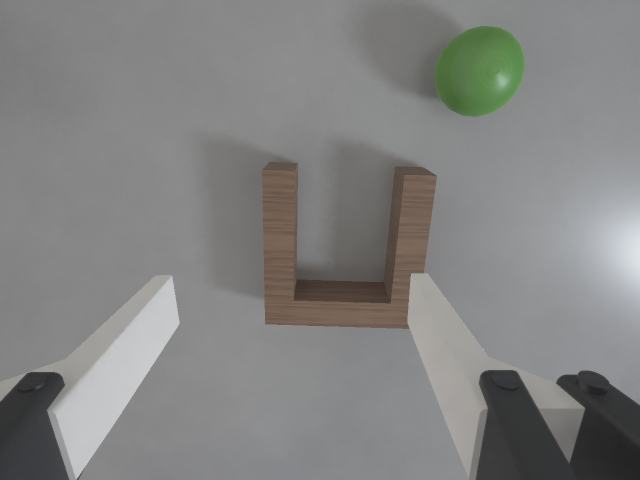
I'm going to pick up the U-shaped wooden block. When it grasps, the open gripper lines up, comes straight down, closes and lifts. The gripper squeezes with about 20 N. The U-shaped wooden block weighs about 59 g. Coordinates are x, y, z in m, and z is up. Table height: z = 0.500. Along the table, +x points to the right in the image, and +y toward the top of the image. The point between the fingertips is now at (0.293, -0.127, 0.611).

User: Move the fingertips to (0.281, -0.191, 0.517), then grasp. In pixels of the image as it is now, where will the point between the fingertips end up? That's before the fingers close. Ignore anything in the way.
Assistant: (287, 319)

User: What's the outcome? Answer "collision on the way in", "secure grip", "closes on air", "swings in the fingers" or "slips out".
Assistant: collision on the way in

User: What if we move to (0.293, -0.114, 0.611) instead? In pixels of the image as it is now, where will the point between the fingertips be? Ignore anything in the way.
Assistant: (291, 262)

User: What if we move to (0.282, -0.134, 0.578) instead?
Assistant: (271, 275)

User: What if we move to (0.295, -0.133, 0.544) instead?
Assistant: (306, 243)

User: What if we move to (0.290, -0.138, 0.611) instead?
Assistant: (282, 329)
